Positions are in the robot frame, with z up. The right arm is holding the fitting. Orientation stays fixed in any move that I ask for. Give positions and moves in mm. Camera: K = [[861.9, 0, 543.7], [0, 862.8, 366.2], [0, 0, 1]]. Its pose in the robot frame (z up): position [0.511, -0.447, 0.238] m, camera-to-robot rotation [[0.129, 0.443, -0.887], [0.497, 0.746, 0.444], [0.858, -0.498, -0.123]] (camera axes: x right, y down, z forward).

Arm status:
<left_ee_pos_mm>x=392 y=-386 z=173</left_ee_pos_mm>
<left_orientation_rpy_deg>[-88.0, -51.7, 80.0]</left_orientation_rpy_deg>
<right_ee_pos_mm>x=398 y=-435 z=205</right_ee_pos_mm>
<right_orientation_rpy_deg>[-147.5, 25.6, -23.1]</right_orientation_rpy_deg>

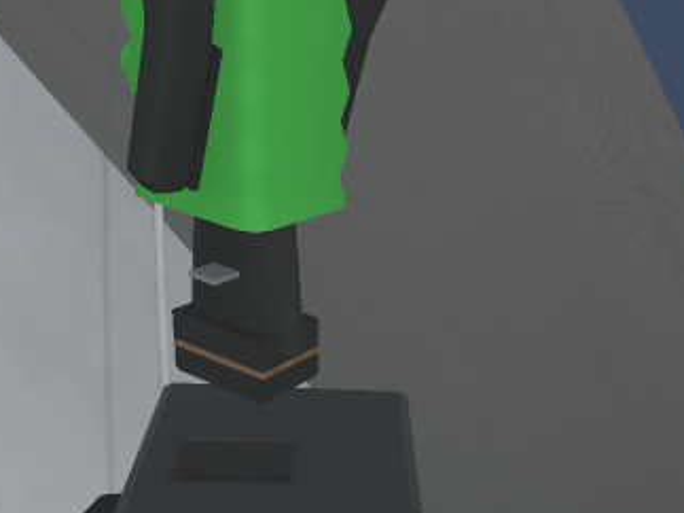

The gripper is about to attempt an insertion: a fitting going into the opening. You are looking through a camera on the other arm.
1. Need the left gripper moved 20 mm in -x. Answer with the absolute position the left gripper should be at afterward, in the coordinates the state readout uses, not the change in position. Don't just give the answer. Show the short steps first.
Now at x=392 y=-386 z=173
Move by x=-20 y=0 z=0
x: 392 - 20 = 372
y: -386 + 0 = -386
z: 173 + 0 = 173
Answer: x=372 y=-386 z=173

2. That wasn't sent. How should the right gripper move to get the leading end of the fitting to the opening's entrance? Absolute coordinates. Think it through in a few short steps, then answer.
Now at x=398 y=-435 z=205
Move by x=0 y=10 z=-10
x: 398 + 0 = 398
y: -435 + 10 = -425
z: 205 - 10 = 195
Answer: x=398 y=-425 z=195
